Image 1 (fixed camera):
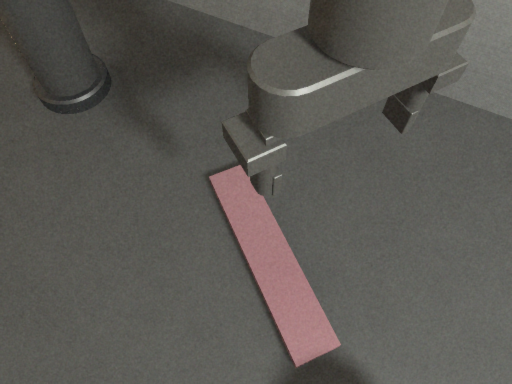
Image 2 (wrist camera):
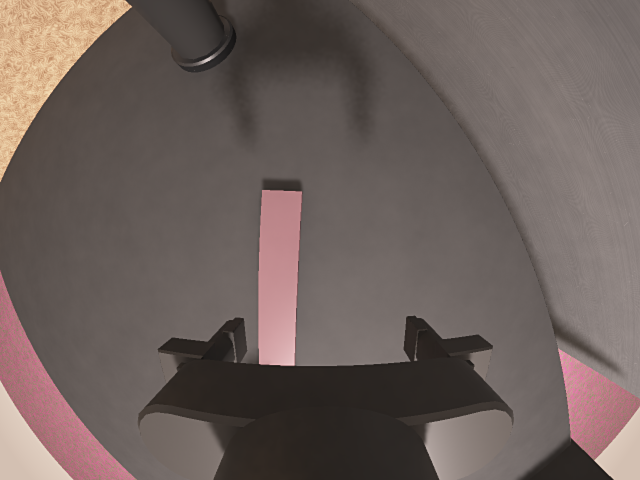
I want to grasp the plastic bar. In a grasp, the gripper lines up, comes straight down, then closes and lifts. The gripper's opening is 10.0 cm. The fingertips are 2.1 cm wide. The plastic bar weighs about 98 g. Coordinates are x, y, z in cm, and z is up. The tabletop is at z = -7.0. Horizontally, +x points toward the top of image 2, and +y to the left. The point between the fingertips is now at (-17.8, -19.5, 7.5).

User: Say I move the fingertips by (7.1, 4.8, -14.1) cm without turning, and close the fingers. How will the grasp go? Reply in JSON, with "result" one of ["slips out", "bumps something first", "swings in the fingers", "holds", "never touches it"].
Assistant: {"result": "holds"}

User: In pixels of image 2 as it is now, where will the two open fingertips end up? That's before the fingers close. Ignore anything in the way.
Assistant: (236, 220) and (326, 218)

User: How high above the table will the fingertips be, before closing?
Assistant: 0.4 cm
